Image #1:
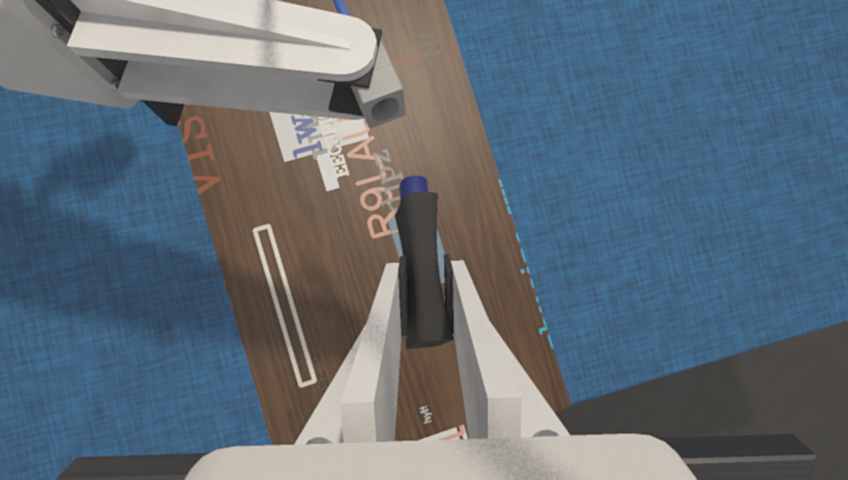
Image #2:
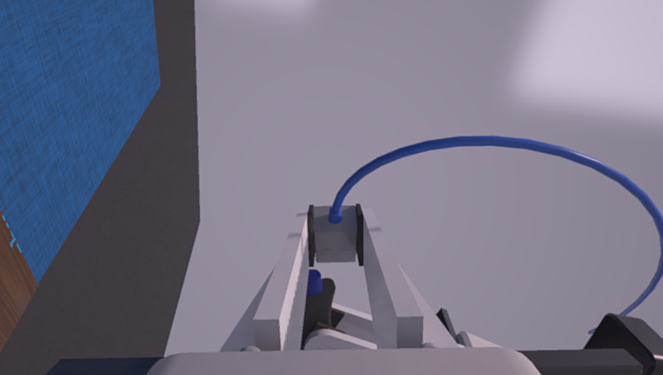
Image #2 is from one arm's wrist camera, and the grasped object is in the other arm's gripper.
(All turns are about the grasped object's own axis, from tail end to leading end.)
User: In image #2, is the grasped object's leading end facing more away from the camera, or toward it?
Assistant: Toward

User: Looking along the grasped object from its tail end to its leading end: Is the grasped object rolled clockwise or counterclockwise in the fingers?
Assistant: Clockwise

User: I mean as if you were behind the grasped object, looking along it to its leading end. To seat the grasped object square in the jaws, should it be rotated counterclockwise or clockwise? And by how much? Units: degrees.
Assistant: 13 deg counterclockwise
